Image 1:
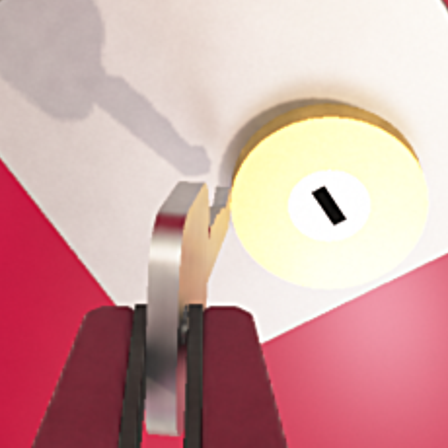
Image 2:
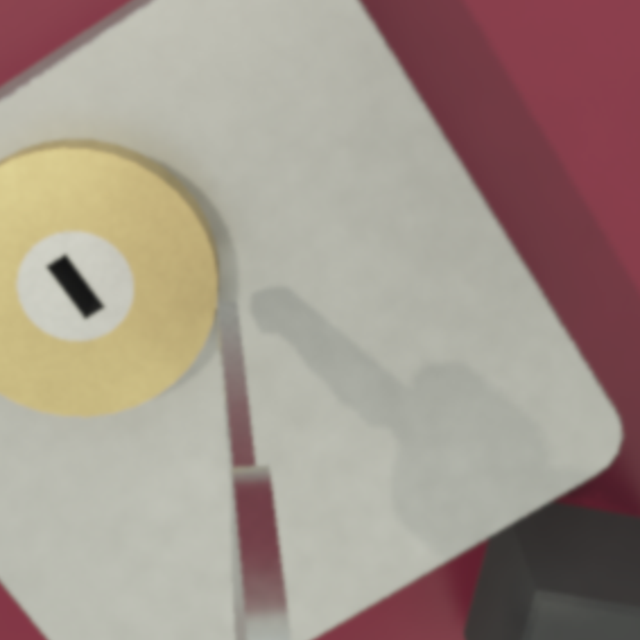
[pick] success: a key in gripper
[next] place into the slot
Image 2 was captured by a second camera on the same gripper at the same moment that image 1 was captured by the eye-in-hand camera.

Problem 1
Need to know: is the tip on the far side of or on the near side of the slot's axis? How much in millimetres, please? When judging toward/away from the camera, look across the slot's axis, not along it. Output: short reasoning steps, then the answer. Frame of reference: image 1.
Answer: Image 1: tip at x=224, y=200, slot at x=329, y=205
Image 2: tip at x=226, y=310, slot at x=75, y=286
Let g be the gap along the axis, d the offset away from image 1's camera, and s the offset to the right in image 1
s ≈ -16.8 mm
In image 1 it looks -2.8 mm out along the axis: 0.54 g + 0.84 d + 0.08 s = -2.8
In image 2 it looks -4.2 mm out along the axis: 0.36 g - 0.81 d + 0.46 s = -4.2
Solving: g = 2.4 mm, d = -3.3 mm
Final answer: Near side, 3.3 mm
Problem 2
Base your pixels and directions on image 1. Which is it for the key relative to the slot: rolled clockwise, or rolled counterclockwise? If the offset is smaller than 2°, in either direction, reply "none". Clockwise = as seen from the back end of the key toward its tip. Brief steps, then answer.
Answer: Across its tip, its midline runs from x=217, y=200 to x=231, y=201
Matched to the slot, that would run from x=218, y=203 to x=230, y=197
So it's rolled about 32° clockwise
Final answer: Clockwise
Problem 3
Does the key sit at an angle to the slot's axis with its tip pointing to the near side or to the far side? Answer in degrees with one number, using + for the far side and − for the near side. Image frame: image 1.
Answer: 18
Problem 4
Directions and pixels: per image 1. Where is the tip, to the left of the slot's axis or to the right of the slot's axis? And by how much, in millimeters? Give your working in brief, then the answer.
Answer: Tip at x=224, y=200, slot at x=329, y=205
Gap along the axis ≈ 2.6 mm
Pushed straight in, it lands at x=224, y=191
Its miss has a component of 103.5 px left
Scale that way ≈ 6.15 px/mm
Offset = 103.5 / 6.15 = 16.8 mm
Final answer: Left, 16.8 mm
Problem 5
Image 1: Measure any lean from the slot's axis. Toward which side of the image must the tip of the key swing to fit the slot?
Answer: Left
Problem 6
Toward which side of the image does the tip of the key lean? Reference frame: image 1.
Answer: Right
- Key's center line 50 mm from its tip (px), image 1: x=172, y=317
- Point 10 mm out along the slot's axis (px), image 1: x=334, y=242
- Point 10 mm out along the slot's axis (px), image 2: x=61, y=317
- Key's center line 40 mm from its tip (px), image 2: x=255, y=597
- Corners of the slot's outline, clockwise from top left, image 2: x=45, y=266, x=65, y=253, x=105, y=307, x=85, y=319
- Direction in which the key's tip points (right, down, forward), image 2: [-0.13, -0.55, 0.82]
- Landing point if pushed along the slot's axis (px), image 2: x=227, y=302
